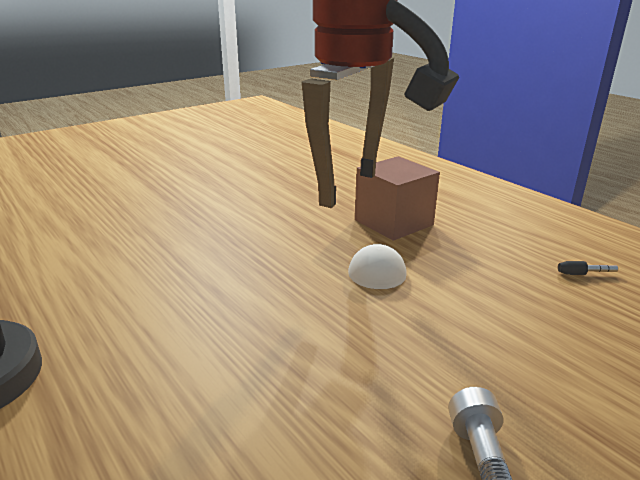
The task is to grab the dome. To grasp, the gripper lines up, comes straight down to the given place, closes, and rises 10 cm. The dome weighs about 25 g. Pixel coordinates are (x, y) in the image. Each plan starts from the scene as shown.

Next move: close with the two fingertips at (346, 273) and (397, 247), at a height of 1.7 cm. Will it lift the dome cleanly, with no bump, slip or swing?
No.

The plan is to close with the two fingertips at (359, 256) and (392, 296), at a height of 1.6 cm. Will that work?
No.

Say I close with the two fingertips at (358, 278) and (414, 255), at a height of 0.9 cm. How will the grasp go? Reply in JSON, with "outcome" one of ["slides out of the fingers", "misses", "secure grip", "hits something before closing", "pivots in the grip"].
{"outcome": "secure grip"}
